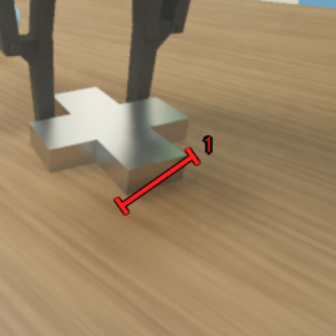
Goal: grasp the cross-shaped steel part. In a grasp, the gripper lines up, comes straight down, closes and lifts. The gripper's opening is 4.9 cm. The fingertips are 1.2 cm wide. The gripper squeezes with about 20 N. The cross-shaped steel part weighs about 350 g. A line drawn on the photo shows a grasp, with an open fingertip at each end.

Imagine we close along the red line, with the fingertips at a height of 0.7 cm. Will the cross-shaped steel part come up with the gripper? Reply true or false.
false
